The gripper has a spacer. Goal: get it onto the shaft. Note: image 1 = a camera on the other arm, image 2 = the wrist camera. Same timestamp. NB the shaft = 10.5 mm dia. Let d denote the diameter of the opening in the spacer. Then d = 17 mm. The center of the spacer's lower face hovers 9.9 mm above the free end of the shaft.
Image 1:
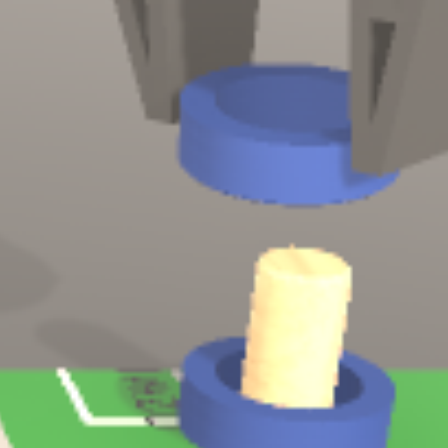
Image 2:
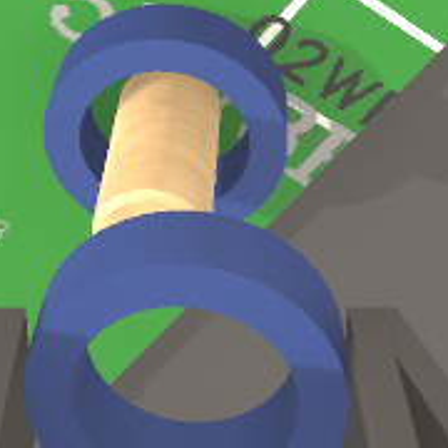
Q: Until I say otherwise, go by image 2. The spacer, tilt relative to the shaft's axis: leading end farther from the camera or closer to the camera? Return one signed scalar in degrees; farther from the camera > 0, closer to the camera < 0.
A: 6
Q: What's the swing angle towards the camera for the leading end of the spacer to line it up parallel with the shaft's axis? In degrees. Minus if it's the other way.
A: 6
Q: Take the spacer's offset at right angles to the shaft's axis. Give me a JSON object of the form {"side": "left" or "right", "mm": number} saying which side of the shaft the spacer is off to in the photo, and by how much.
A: {"side": "right", "mm": 4.4}
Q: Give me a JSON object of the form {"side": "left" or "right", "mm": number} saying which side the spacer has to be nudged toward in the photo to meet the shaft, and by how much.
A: {"side": "left", "mm": 4.4}
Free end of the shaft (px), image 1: (305, 262)
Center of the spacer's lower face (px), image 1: (288, 162)
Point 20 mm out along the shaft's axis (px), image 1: (331, 80)
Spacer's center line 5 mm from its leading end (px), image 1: (292, 117)
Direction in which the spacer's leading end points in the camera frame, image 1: [-0.03, 0.82, 0.58]
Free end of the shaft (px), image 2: (149, 241)
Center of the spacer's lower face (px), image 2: (190, 337)
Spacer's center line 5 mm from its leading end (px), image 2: (185, 384)
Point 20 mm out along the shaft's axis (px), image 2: (119, 441)
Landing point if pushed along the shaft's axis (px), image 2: (199, 247)
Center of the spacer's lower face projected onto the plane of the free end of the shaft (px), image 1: (277, 249)
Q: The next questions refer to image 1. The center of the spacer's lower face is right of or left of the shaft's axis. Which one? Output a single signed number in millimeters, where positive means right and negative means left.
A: -3.4
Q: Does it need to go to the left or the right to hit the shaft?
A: right
